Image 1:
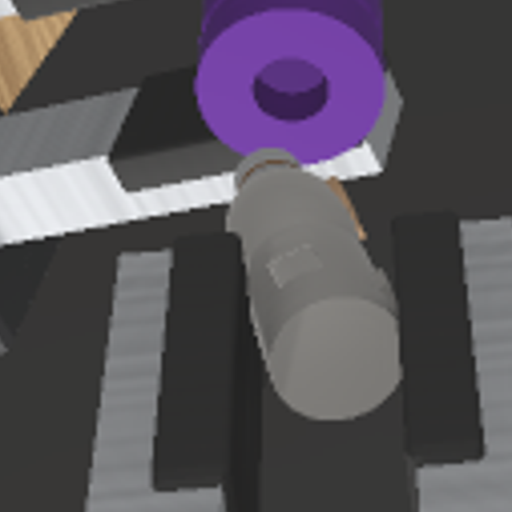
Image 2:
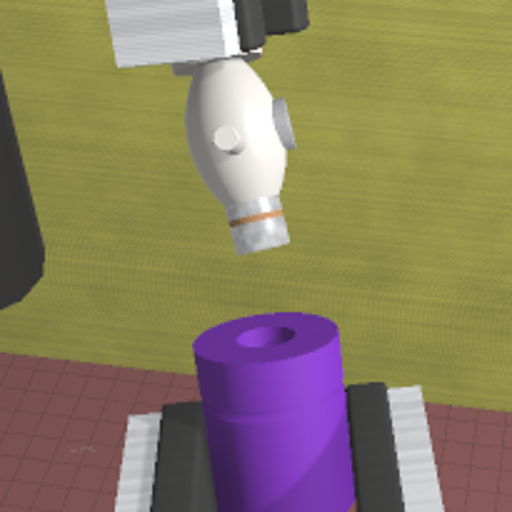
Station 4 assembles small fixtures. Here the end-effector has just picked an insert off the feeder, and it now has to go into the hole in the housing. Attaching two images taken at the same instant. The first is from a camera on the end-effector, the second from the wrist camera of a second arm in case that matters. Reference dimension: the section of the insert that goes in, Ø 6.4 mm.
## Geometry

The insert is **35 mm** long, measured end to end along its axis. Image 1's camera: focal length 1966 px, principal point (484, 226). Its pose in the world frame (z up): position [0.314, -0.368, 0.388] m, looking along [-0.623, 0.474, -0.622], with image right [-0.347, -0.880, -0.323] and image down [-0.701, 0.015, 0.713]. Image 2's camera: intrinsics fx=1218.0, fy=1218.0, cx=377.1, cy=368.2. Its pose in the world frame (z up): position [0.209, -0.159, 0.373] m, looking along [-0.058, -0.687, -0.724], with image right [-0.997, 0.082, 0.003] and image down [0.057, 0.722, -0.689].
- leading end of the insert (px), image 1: (268, 178)
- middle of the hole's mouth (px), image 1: (291, 90)
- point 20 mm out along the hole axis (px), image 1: (287, 215)
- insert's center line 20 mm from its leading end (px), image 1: (304, 272)
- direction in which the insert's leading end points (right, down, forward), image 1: [-0.25, -0.41, 0.88]
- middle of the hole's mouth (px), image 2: (265, 336)
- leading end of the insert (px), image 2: (263, 249)
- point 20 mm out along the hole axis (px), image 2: (245, 174)
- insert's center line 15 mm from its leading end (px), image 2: (232, 121)
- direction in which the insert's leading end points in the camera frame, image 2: [0.23, 0.97, 0.13]
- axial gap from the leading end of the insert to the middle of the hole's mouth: 11.6 mm
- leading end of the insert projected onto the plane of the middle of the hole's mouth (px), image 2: (275, 342)
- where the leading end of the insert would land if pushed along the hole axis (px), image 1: (271, 108)
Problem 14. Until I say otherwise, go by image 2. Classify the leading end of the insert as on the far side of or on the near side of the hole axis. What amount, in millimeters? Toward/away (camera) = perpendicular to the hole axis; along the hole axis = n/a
2.6 mm to the near side
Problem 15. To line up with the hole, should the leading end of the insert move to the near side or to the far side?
far side
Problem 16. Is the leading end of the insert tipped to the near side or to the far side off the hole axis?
near side
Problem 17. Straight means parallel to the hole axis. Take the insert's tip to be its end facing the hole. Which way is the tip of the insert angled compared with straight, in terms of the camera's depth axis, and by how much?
Toward the camera, 15°
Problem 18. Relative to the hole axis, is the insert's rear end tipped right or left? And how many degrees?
7 deg left
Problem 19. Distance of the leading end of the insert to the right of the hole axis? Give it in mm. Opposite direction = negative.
1.0
